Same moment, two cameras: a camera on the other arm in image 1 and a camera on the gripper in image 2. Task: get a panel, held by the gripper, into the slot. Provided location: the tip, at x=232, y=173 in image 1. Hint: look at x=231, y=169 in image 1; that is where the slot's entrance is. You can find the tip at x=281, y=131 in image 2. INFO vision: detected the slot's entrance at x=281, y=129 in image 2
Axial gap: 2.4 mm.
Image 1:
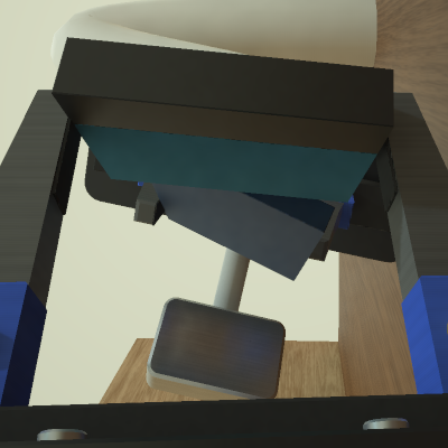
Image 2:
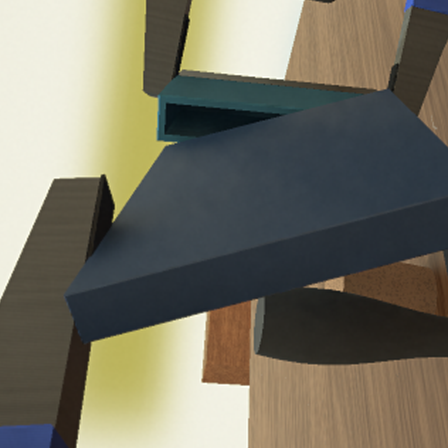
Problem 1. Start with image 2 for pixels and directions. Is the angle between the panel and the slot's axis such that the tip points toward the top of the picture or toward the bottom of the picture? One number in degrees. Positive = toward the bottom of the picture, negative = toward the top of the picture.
0

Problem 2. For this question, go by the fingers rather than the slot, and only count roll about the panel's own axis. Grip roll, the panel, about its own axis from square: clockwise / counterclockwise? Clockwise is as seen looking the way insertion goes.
counterclockwise

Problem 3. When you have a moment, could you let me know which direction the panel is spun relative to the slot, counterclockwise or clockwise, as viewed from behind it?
Counterclockwise

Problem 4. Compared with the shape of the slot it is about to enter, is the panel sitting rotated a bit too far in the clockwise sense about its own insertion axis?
No

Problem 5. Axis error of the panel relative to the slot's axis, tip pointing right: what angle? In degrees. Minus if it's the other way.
1

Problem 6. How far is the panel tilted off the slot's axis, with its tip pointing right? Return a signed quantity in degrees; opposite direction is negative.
1

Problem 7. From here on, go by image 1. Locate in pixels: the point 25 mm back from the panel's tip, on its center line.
x=233, y=201

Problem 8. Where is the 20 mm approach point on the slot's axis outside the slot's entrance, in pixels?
x=233, y=193

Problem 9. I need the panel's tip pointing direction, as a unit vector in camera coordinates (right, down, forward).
[0.05, -0.41, -0.91]

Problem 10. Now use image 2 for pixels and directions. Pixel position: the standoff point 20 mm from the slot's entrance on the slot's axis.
x=282, y=149

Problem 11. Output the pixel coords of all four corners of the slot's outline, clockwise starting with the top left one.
x=165, y=102, x=394, y=124, x=390, y=154, x=164, y=134

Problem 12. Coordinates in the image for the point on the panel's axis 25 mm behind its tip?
x=281, y=157

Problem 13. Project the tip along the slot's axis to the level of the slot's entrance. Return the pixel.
x=281, y=129

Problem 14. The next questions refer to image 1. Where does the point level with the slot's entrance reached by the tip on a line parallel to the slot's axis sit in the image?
x=231, y=170

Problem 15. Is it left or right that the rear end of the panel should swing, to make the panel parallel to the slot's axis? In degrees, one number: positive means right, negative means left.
1

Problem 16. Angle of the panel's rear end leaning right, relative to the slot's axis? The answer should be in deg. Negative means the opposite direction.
-1
